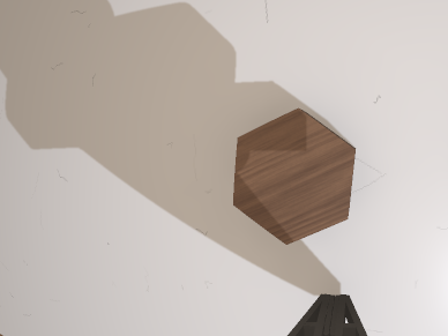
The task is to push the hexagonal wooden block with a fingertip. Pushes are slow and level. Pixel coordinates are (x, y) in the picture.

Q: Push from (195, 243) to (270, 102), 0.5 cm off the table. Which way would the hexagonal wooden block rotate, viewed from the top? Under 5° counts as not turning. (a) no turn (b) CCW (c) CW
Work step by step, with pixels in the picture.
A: In the picture, it goes mostly up.
The center of mass is at (295, 175).
The push's line passes left of the center of mass.
Pushing up, left of the center of mass, turns it clockwise.
Answer: c
